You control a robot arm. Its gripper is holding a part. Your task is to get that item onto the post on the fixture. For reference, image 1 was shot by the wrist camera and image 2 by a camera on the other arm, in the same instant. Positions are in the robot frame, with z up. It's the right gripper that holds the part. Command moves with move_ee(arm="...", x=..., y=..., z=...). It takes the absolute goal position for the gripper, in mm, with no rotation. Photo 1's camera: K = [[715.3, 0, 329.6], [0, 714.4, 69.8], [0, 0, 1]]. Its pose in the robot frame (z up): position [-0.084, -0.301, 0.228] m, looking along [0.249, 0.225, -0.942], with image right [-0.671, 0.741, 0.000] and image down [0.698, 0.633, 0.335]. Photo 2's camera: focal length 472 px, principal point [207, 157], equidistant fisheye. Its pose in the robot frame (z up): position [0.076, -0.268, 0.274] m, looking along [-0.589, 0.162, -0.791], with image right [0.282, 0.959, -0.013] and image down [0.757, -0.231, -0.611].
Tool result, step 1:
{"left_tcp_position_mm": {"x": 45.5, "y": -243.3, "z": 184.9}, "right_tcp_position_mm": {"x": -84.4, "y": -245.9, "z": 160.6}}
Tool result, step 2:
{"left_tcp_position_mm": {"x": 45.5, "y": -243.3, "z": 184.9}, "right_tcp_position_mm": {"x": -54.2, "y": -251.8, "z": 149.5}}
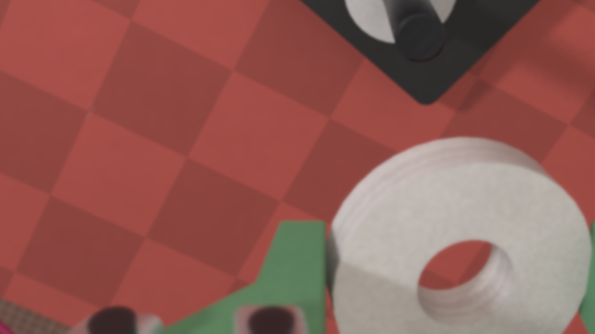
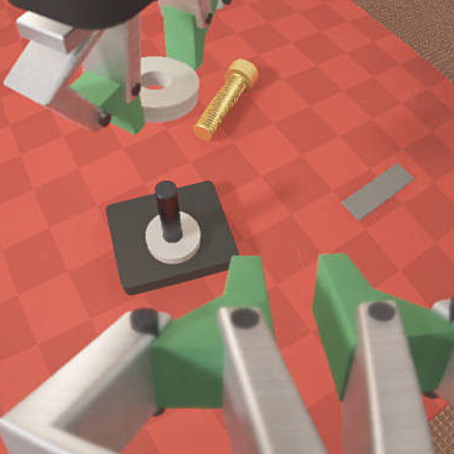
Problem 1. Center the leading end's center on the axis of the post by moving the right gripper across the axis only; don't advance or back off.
move_ee(arm="right", x=-62.4, y=-252.1, z=149.5)
